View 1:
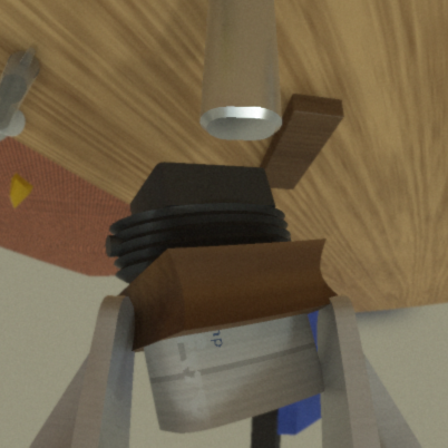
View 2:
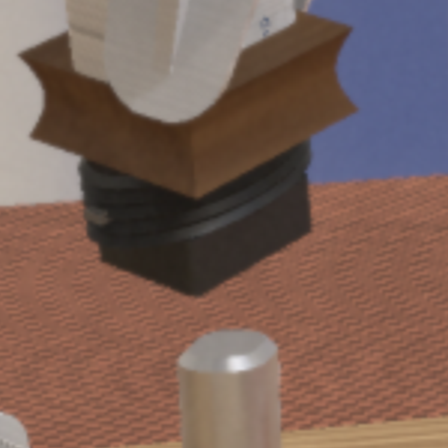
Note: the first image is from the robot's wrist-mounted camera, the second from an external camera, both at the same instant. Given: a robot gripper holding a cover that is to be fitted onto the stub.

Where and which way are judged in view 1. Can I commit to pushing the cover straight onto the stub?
No. Swing the cover's rear end 14° left, pivoting on its leading end. Roll it 29° counterclockwise, as seen from its rear end. Move the cover 11.7 mm right and 6.8 mm to the near side. Then slide it straight on.
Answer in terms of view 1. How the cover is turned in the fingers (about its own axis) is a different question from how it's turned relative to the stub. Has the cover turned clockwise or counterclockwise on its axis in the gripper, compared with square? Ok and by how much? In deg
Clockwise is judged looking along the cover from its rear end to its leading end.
29° clockwise
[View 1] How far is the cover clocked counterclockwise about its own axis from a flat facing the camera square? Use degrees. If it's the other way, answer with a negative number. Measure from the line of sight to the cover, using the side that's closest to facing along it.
-30
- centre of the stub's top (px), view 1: (240, 129)
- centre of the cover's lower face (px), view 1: (196, 186)
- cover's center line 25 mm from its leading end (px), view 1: (215, 274)
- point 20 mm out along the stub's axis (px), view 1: (240, 196)
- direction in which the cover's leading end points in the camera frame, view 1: [-0.21, -0.88, 0.42]
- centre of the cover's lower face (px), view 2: (207, 245)
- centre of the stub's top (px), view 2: (227, 343)
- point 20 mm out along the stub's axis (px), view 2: (222, 234)
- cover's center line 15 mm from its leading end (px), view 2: (199, 171)
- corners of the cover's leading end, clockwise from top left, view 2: (96, 261), (217, 195), (316, 230), (195, 300)
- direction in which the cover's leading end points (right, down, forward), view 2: [0.04, 0.84, 0.55]
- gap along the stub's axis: 14.8 mm
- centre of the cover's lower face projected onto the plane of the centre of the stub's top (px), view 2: (210, 324)
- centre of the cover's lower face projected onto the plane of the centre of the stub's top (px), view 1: (199, 139)
